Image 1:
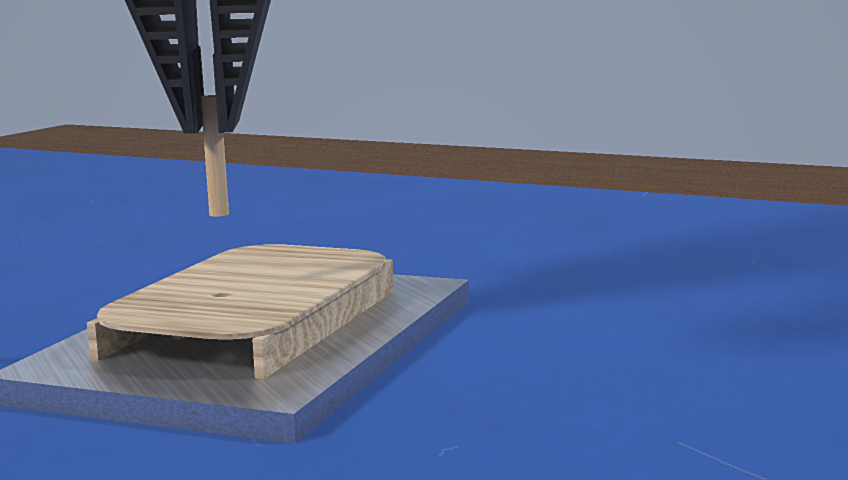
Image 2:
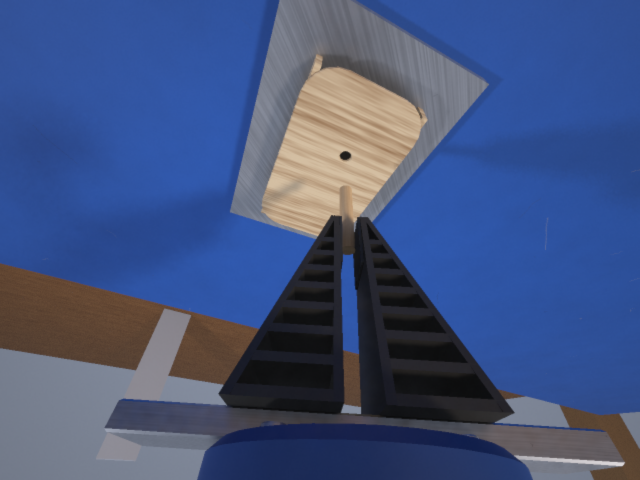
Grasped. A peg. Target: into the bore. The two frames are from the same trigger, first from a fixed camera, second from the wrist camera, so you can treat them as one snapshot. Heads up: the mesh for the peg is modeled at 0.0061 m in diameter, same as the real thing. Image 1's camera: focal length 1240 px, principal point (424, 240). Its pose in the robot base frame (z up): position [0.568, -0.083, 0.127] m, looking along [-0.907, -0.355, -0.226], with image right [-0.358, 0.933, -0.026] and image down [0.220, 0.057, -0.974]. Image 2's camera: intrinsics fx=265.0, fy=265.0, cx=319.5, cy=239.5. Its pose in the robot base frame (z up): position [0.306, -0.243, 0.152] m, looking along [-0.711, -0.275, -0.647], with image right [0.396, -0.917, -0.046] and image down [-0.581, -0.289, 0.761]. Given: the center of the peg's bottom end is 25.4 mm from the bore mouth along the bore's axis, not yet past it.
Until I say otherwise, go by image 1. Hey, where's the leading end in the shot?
(219, 214)
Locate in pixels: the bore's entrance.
(222, 293)
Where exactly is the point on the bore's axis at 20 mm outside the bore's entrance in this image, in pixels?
(218, 232)
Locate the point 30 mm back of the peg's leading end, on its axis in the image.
(212, 120)
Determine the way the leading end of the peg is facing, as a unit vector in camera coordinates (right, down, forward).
[0.04, 0.98, 0.22]
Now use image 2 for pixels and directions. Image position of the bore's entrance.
(345, 157)
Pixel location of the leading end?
(345, 190)
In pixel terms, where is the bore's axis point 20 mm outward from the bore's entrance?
(345, 179)
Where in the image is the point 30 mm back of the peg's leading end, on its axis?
(347, 236)
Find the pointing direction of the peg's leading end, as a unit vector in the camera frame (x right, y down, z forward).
[0.04, -0.77, 0.64]
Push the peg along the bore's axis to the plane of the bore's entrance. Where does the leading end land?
(344, 160)
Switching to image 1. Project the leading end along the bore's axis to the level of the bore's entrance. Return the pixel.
(224, 291)
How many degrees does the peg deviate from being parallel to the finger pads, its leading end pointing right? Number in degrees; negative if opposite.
+1
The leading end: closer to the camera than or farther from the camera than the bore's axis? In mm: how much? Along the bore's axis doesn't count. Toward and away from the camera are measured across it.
Farther, 2.4 mm
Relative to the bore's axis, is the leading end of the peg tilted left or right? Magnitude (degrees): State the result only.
0°
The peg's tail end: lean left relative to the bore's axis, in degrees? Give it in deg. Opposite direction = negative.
0
